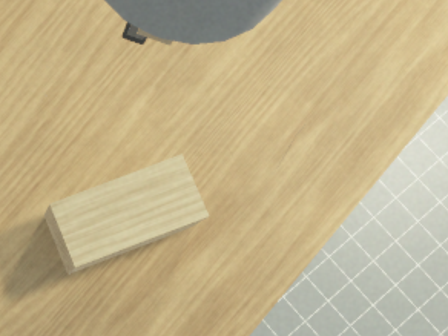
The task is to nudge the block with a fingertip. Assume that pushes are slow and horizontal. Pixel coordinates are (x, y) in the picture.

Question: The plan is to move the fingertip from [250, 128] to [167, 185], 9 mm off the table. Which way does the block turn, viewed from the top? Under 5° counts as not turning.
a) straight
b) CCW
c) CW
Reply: a

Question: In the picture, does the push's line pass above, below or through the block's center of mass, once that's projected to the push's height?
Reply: Through it

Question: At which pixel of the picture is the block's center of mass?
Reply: [123, 215]

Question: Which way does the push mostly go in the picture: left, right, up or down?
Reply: left
